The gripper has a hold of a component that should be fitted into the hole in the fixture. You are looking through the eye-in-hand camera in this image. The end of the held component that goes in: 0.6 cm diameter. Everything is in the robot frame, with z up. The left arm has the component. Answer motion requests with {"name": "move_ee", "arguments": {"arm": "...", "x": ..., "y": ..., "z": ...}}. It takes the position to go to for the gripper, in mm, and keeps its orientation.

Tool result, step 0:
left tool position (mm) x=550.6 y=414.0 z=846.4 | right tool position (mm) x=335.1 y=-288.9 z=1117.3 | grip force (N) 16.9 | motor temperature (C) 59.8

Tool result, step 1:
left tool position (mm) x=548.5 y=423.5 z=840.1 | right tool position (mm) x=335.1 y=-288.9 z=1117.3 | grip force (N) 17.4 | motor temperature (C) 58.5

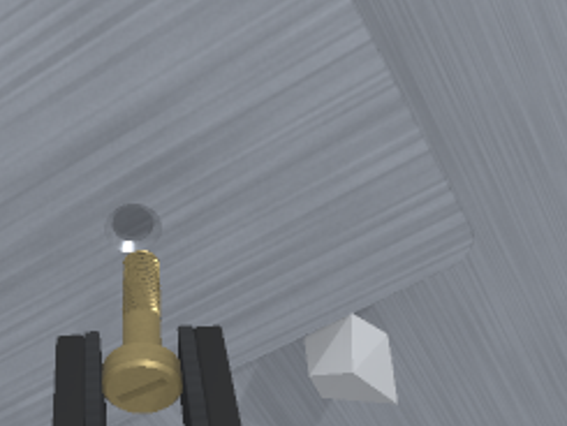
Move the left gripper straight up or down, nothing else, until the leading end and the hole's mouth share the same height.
{"name": "move_ee", "arguments": {"arm": "left", "x": 548.5, "y": 423.5, "z": 828.0}}
